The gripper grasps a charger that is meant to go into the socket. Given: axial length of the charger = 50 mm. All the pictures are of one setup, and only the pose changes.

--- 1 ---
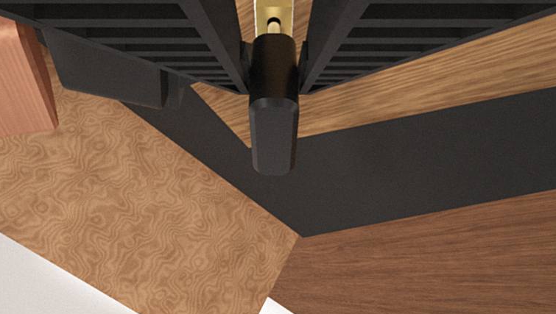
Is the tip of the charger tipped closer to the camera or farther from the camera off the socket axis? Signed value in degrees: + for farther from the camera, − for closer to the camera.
0
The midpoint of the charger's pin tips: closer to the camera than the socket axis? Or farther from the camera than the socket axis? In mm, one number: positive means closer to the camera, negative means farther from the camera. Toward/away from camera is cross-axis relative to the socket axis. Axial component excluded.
0
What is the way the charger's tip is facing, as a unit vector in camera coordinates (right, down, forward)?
[0.00, -0.85, 0.53]

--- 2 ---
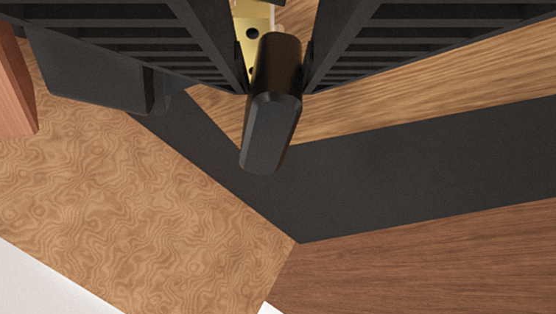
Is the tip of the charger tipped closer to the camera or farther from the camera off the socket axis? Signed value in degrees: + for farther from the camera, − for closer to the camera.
2
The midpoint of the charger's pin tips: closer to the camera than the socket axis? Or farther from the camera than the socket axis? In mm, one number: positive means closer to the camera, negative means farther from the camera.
4
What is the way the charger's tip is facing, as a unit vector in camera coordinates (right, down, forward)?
[0.04, -0.82, 0.57]

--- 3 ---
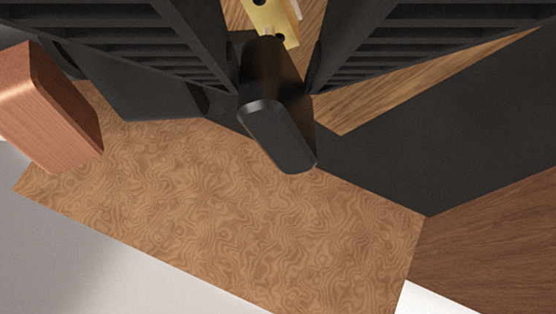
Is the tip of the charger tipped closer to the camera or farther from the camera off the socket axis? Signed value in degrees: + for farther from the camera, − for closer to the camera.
0
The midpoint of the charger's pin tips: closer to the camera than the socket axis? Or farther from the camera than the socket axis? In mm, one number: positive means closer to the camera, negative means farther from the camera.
-7
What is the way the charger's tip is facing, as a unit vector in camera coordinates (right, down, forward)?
[0.00, -0.85, 0.53]

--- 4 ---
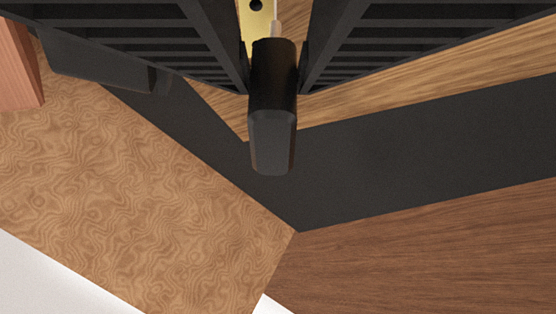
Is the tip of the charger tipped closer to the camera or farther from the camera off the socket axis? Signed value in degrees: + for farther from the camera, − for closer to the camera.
-6
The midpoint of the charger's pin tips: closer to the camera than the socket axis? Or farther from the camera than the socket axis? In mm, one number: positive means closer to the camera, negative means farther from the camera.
1
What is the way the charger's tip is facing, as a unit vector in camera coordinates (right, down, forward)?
[0.02, -0.89, 0.45]
